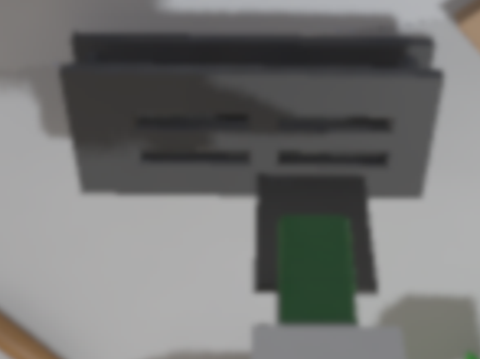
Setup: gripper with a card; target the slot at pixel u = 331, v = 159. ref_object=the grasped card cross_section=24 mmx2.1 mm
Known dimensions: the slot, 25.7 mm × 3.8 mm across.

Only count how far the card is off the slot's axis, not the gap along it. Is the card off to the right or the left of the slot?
It's off to the left.

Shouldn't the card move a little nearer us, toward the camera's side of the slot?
No

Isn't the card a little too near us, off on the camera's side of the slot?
Yes
